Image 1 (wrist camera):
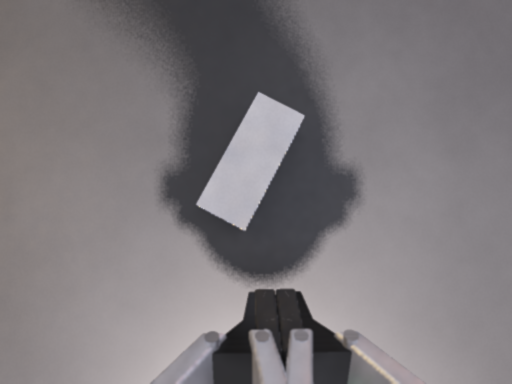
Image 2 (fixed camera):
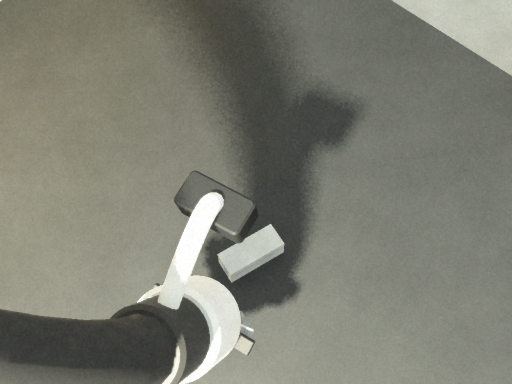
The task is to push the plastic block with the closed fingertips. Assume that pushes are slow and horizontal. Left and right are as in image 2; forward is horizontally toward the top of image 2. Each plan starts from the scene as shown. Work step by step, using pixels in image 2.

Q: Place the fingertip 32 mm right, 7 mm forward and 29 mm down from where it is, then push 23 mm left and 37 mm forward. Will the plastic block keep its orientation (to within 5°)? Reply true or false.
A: Center of mass: [251, 253]
Path: [260, 307] to [235, 269]
Looking along the push, its line passes 19 mm left of the center of mass.
Pushing on the left turns it clockwise.
Answer: false

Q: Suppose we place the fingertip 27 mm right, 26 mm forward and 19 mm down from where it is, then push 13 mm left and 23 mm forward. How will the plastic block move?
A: Center of mass: [251, 253]
Path: [254, 284] to [240, 260]
Looking along the push, its line passes 13 mm left of the center of mass.
Pushing on the left turns it clockwise.
Answer: It slides, and turns clockwise by about 35° (seen from above).

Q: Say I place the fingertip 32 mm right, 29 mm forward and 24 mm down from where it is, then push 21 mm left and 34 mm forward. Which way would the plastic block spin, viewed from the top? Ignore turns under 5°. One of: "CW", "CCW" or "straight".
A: Center of mass: [251, 253]
Path: [259, 282] to [237, 247]
Looking along the push, its line passes 8 mm left of the center of mass.
Pushing on the left turns it clockwise.
Answer: CW
